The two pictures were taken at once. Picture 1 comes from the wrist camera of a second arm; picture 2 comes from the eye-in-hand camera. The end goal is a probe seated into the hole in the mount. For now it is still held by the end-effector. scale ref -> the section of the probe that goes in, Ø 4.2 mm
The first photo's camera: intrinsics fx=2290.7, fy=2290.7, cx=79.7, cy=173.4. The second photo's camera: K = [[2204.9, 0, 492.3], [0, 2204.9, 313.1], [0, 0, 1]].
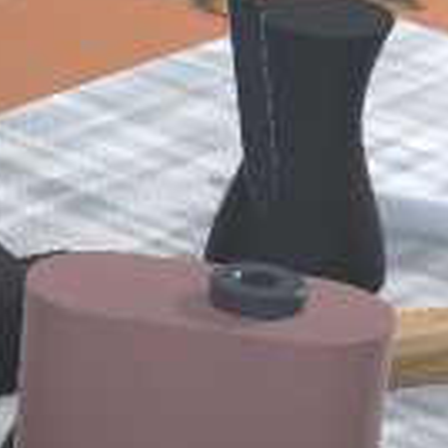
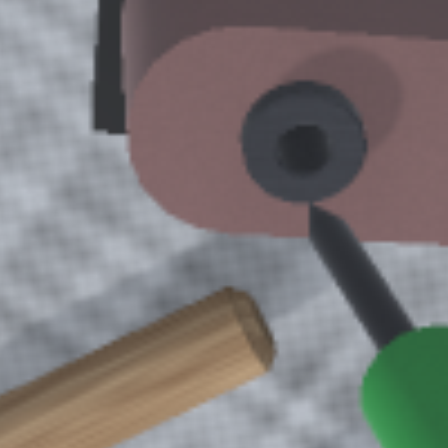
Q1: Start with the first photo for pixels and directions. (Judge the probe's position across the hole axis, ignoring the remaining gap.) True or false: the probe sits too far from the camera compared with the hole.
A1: True

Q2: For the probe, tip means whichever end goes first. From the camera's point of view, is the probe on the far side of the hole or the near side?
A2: The far side

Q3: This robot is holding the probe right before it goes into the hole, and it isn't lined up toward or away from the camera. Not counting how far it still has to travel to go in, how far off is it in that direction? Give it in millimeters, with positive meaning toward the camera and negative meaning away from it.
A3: -2.5 mm

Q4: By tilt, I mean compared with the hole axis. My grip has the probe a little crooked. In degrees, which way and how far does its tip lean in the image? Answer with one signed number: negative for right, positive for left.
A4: -11°
